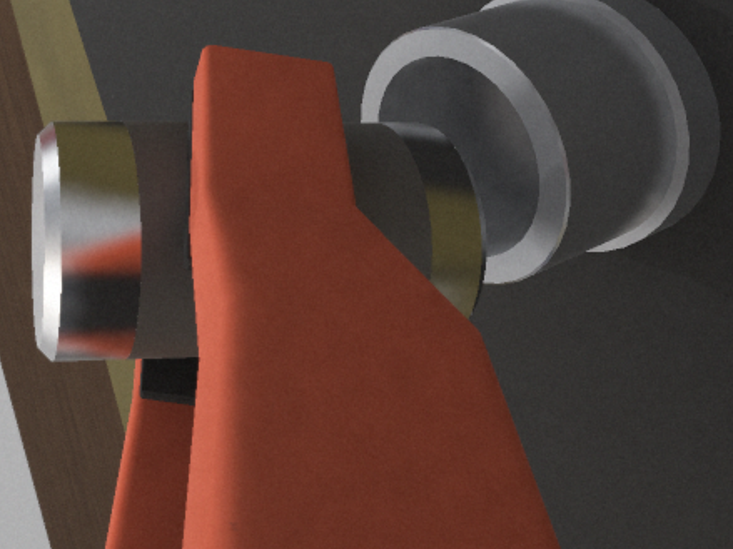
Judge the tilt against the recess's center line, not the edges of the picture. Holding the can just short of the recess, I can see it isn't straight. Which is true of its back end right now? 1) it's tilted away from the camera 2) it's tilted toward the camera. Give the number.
1
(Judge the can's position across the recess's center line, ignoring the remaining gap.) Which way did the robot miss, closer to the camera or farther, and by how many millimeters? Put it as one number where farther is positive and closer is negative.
-7.0 mm
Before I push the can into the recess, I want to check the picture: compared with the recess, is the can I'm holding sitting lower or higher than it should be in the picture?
lower
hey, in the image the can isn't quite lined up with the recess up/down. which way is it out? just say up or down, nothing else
down
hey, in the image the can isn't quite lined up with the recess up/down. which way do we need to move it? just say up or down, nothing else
up
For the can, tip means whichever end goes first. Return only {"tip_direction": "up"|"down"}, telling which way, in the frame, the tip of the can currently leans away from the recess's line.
{"tip_direction": "down"}
